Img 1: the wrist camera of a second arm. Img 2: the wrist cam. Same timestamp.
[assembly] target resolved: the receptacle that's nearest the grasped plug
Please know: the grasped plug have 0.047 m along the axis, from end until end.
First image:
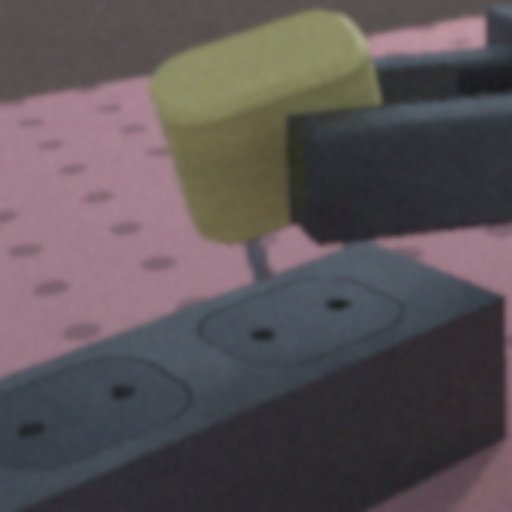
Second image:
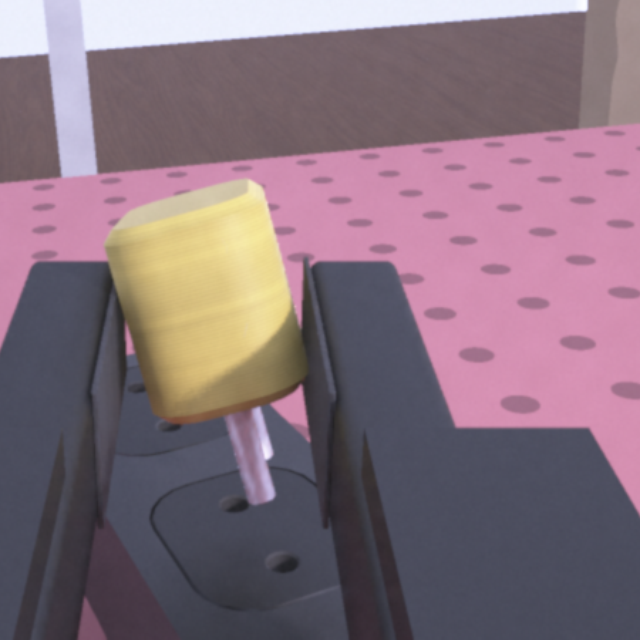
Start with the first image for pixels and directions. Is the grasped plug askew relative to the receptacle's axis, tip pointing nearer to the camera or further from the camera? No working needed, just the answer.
Further
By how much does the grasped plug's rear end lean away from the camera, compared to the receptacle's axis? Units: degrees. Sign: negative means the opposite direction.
-15
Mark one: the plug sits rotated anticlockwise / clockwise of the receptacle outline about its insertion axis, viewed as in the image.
clockwise
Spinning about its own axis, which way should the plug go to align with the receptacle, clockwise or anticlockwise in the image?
It should go anticlockwise.
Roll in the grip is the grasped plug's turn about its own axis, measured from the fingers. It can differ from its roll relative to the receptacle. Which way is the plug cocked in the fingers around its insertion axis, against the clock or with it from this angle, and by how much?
With the clock, 2°
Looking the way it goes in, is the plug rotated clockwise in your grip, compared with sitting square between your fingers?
Yes
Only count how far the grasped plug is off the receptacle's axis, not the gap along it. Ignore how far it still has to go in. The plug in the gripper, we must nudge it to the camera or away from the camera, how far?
To the camera, 2 mm.
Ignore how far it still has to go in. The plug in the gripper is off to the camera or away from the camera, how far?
Away from the camera, 2 mm.
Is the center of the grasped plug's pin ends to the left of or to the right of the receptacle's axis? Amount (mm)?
2 mm right
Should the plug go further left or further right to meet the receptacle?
left
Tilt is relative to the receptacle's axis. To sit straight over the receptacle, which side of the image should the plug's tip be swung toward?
Left
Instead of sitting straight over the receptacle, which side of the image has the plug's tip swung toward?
Right
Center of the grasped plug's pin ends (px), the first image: (308, 260)
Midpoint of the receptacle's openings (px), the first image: (300, 318)
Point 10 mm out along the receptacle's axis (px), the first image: (297, 273)
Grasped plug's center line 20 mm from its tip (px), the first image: (286, 180)
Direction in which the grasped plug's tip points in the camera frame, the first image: [0.21, 0.78, 0.58]
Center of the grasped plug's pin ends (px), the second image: (262, 479)
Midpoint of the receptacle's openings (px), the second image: (257, 531)
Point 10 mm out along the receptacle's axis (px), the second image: (255, 480)
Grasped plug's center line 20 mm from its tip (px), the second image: (229, 364)
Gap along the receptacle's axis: 12 mm
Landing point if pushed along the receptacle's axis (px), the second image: (264, 540)
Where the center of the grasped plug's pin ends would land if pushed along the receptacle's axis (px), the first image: (311, 314)
